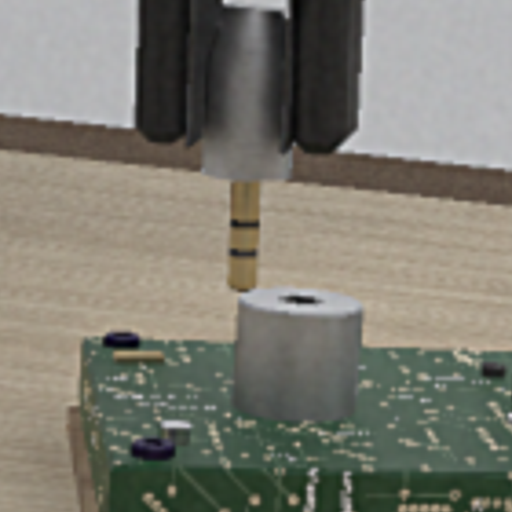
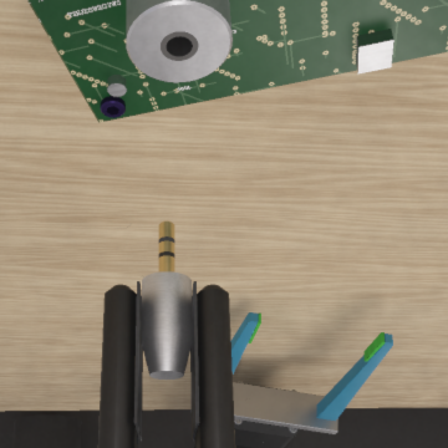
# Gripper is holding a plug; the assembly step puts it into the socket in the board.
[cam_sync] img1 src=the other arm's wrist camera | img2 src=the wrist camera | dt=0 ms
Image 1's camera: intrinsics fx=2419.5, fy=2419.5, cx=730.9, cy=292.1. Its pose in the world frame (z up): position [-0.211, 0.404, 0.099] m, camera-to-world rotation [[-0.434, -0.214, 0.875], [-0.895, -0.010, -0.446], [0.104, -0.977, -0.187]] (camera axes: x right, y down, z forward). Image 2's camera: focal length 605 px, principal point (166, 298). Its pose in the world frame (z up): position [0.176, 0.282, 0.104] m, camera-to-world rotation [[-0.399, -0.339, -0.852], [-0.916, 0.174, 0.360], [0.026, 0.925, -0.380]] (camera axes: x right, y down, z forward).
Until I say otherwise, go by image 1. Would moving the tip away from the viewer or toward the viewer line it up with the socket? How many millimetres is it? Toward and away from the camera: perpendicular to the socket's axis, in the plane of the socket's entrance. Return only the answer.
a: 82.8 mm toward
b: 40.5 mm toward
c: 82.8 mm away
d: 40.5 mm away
d

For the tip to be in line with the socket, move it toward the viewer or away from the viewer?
Away

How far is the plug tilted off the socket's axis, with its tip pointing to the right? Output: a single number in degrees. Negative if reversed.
1.5

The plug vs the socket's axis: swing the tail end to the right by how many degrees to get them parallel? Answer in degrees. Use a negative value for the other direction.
1.5

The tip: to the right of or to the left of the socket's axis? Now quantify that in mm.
7.6 mm left

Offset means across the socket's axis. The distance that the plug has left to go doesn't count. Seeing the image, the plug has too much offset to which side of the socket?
The left
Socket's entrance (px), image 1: (301, 300)
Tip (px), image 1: (241, 289)
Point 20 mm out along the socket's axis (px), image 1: (311, 156)
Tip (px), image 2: (166, 223)
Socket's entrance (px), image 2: (179, 46)
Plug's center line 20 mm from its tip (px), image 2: (166, 308)
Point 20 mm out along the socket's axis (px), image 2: (183, 149)
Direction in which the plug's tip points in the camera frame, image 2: [0.00, -0.92, 0.38]
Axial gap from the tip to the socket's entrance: 9.3 mm
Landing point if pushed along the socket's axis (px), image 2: (165, 187)
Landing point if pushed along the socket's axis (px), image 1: (236, 364)

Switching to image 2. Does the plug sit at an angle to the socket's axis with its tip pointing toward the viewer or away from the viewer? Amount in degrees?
0.1° away
